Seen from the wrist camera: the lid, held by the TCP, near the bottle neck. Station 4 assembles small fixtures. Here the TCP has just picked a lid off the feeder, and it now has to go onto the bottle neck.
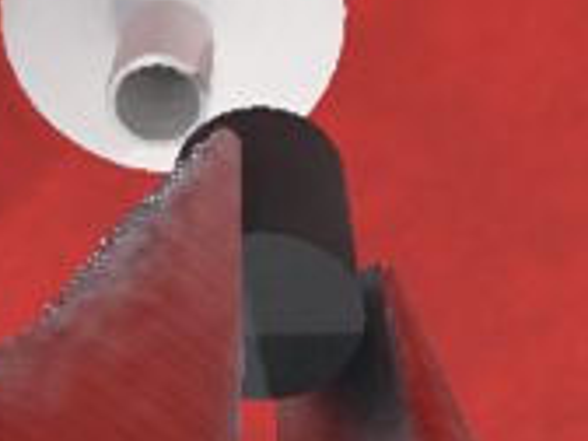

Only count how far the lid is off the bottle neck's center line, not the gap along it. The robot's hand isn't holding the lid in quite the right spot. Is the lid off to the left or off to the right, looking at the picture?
It's off to the right.

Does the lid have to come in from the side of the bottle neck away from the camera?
Yes

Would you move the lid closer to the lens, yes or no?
Yes
